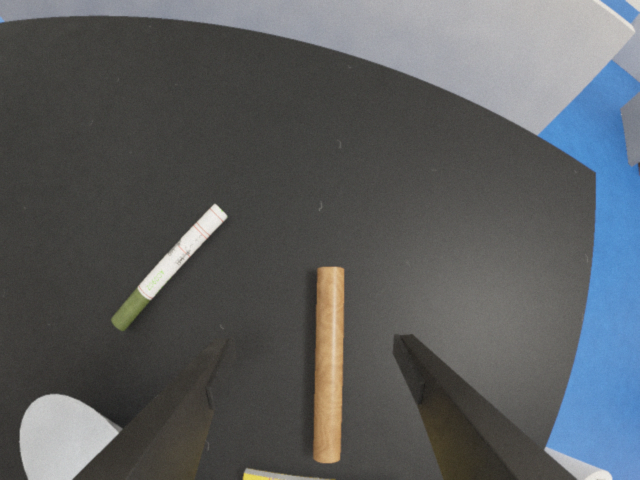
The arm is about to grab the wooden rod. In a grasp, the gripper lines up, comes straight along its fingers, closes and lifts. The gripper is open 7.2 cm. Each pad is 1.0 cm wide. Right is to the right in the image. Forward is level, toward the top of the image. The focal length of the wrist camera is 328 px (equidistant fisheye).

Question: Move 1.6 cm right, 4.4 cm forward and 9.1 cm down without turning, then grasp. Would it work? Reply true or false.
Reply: false

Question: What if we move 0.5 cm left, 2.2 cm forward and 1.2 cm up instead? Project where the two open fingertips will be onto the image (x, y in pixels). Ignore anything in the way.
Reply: (218, 297) and (386, 294)

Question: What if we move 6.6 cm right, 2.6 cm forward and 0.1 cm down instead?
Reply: (378, 291) and (508, 282)

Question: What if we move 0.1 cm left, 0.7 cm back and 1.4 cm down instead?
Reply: (240, 359) and (385, 356)

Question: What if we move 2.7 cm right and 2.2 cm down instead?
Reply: (296, 346) and (431, 339)
